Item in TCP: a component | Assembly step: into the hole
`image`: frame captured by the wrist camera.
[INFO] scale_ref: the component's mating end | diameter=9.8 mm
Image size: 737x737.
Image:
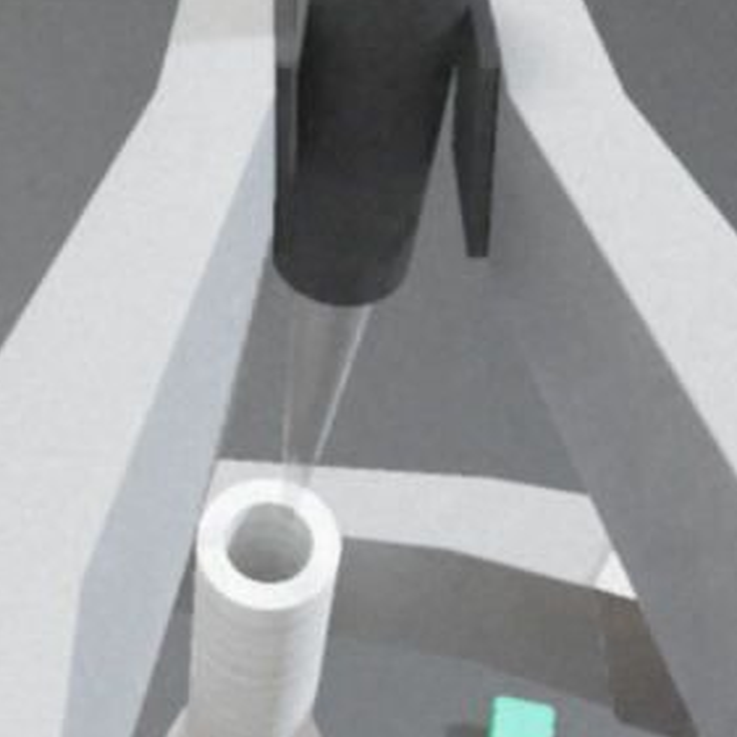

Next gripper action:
Tilt the component's back end 2° to the left and 6° toward the viewer, pivoting on its leading end. Shift the component 0.0021 m to the left and 0.0024 m toward the viewer. Then push it straight in.
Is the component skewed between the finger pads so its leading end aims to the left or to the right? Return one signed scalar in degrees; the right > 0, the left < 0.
-6
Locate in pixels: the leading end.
(289, 514)
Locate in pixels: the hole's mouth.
(268, 542)
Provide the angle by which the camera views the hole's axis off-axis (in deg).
27
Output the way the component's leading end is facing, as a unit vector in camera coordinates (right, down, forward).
[-0.11, 0.71, 0.70]
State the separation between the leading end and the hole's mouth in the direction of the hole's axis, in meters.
0.0031
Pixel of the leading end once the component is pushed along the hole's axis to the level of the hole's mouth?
(287, 526)
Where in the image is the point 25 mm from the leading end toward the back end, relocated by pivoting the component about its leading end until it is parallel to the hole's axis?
(302, 406)
